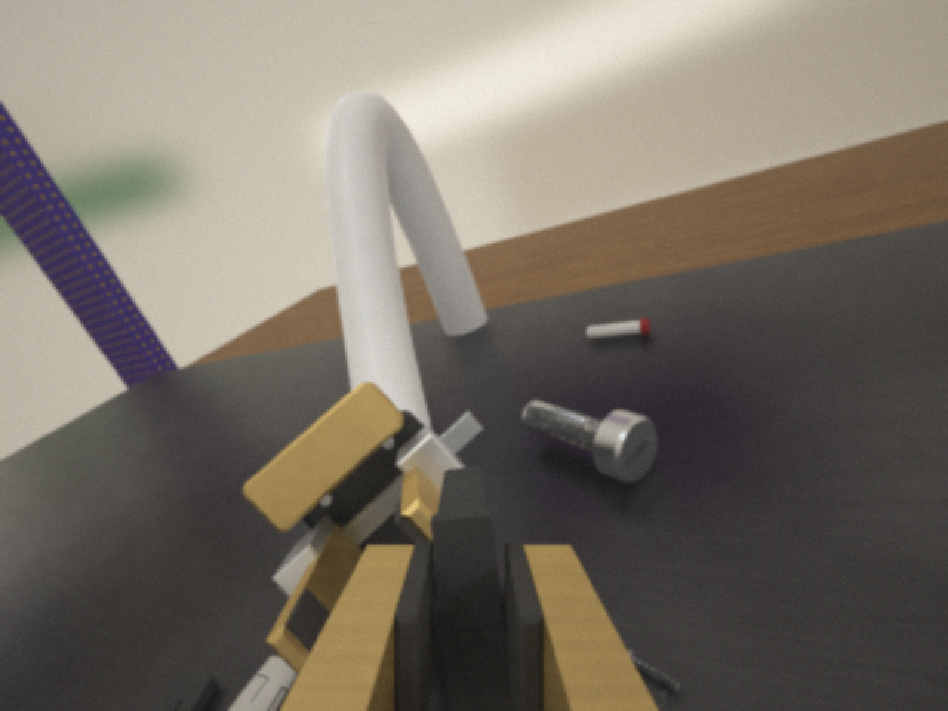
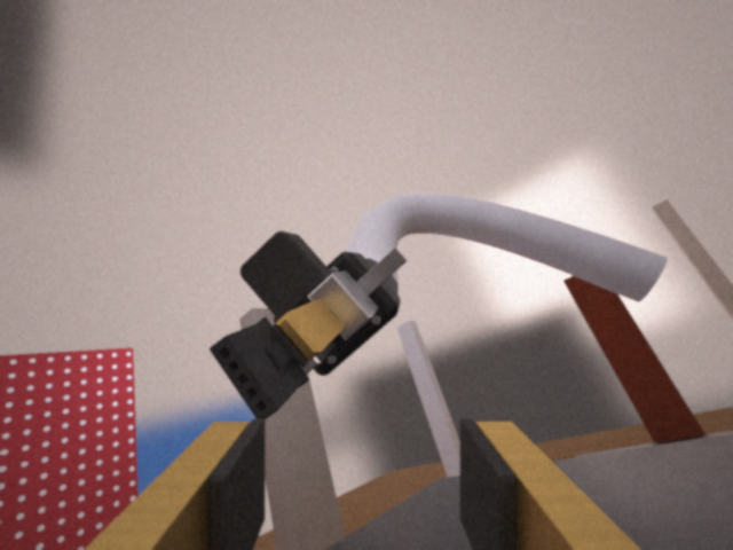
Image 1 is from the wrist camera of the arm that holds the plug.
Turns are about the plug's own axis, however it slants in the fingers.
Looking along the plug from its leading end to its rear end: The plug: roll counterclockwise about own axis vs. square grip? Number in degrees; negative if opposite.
-6
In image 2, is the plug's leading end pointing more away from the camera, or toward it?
toward
